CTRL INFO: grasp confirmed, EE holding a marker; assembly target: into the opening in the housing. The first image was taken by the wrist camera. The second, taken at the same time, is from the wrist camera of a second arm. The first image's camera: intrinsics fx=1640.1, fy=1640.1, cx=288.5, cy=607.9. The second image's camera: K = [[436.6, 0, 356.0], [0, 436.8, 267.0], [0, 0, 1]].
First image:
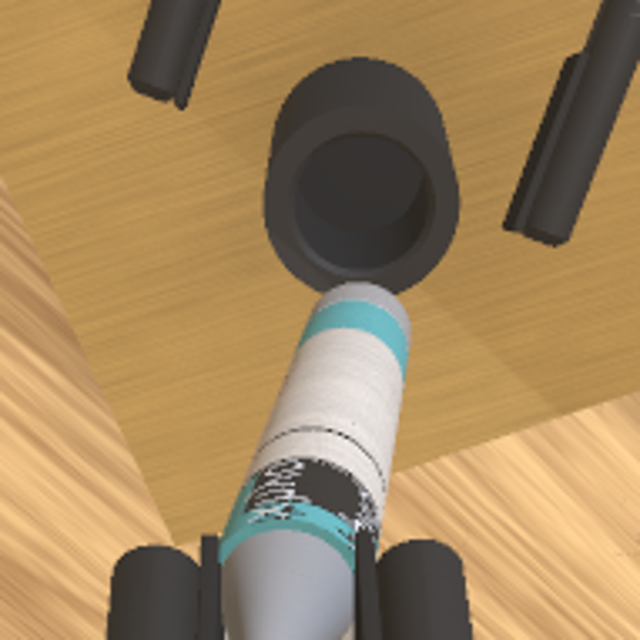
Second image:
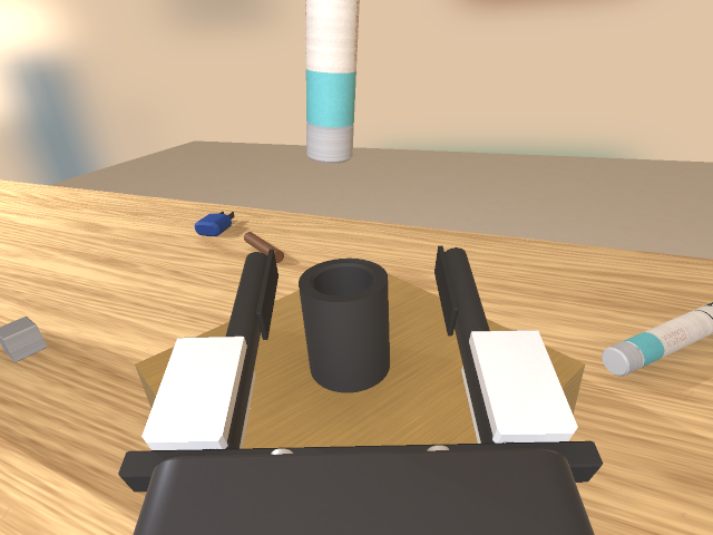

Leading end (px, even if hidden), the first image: (358, 333)
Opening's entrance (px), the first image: (361, 206)
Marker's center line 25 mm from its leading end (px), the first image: (346, 377)
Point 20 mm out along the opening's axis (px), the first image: (362, 239)
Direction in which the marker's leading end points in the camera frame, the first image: [0.11, -0.40, 0.91]
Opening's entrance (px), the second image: (343, 278)
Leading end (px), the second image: (329, 157)
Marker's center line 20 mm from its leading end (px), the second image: (330, 98)
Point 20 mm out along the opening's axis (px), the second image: (339, 231)
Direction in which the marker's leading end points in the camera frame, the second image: [-0.05, 0.86, 0.51]
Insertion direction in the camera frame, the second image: [0.06, 0.88, 0.46]
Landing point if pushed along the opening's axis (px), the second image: (339, 270)
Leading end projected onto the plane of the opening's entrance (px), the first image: (356, 246)
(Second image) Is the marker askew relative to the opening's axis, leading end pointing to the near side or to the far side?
Far side
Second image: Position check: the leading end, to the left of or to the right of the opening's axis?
Left
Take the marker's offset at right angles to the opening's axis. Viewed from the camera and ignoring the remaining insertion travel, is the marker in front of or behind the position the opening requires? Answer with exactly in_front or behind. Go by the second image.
behind
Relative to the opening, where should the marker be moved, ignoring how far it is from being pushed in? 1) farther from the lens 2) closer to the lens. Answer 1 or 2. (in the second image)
2
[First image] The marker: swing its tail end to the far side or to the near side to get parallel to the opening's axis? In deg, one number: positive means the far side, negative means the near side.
+5
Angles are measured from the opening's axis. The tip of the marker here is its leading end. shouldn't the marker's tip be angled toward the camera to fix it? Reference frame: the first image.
yes
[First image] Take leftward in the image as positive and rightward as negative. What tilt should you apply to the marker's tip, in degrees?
4°
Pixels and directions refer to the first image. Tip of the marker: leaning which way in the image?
Right
